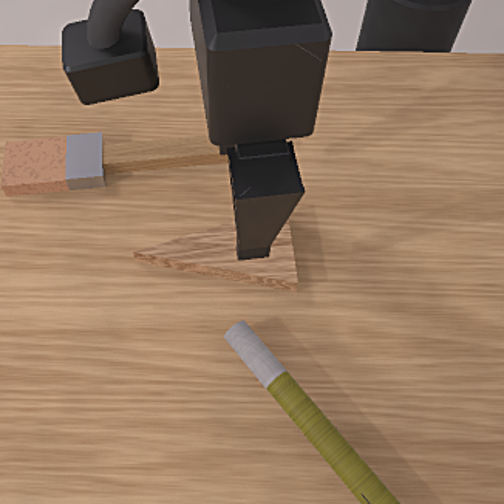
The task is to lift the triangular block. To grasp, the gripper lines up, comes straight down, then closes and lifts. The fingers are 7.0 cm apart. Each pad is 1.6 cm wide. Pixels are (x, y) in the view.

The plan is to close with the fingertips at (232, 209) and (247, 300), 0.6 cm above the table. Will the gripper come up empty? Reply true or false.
false
